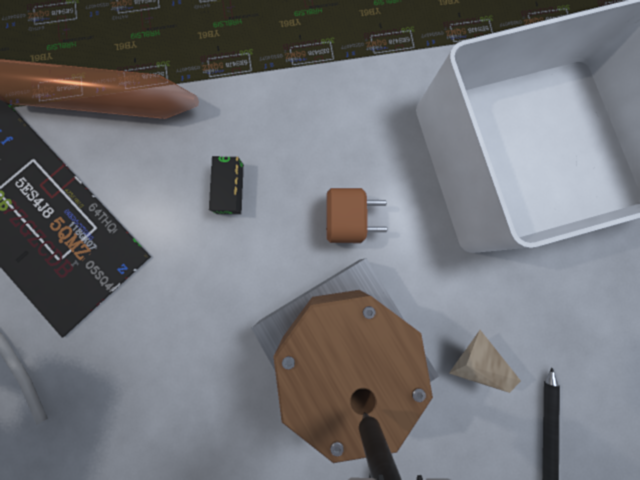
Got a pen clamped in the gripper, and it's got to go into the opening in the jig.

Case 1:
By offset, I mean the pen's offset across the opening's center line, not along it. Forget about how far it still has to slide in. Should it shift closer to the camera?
No
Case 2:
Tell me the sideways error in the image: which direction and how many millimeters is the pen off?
Left, 0.9 mm
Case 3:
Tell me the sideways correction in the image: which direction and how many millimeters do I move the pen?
Right, 0.9 mm
